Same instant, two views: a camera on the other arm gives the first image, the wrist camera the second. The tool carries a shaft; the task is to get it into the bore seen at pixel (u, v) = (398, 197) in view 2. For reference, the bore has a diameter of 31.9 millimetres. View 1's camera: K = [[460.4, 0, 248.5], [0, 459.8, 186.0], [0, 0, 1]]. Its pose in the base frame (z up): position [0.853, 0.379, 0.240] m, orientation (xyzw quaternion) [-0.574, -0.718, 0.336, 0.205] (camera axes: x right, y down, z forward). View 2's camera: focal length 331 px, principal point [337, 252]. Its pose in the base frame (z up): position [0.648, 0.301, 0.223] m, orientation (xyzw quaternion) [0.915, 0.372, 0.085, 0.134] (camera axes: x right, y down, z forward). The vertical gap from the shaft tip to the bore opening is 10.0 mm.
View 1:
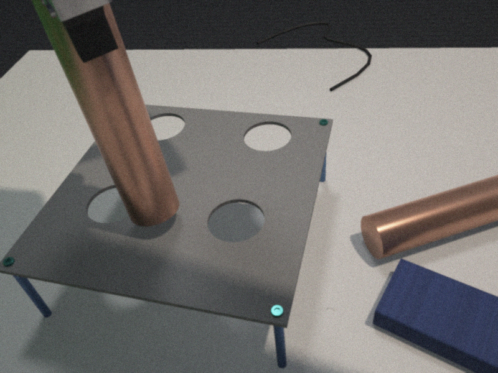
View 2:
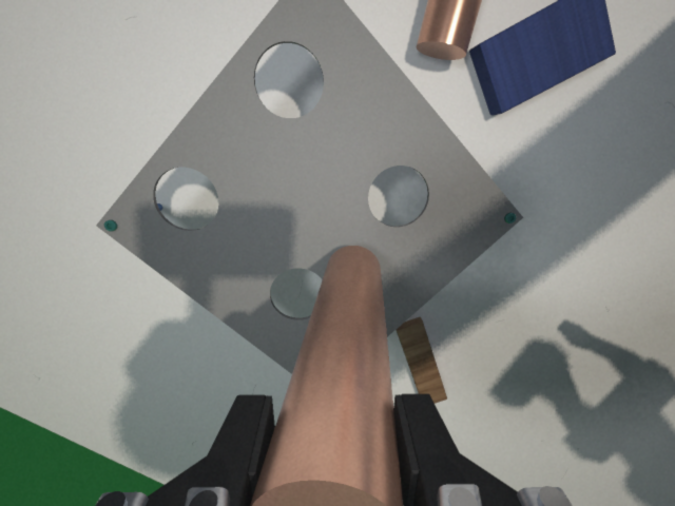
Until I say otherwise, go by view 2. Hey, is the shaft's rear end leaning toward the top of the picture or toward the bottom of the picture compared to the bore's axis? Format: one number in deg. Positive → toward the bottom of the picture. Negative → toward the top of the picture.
1
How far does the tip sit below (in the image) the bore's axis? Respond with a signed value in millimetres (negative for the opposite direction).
36.5
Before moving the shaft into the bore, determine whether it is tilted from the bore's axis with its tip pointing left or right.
Right
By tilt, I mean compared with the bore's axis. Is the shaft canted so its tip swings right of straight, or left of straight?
Right
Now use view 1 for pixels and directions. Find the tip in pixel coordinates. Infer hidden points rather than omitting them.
[154, 208]
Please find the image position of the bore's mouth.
[235, 219]
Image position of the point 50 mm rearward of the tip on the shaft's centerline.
[123, 131]
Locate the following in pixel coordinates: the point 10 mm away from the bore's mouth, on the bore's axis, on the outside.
[233, 207]
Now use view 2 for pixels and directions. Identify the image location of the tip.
[353, 270]
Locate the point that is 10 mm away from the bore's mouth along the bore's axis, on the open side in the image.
[403, 200]
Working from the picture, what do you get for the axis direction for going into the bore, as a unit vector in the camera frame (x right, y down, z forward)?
[-0.05, -0.31, 0.95]
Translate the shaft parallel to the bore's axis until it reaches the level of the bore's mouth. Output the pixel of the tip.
[351, 264]
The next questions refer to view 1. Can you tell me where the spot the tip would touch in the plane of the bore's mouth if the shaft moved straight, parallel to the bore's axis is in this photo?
[158, 221]
